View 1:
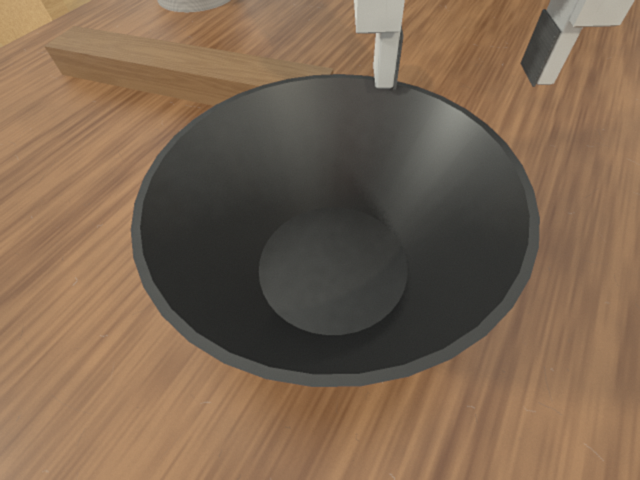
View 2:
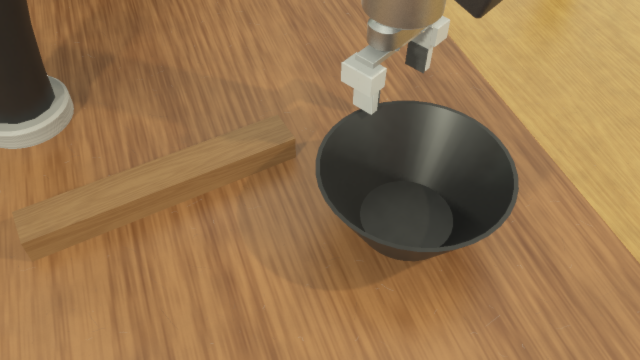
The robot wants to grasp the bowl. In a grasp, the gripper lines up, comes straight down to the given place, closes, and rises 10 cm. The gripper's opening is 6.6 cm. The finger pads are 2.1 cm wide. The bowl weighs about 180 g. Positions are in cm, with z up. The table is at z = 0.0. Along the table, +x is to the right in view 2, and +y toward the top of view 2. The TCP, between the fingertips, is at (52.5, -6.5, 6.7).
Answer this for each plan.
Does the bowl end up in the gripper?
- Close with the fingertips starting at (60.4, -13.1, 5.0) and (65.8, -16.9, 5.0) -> No.
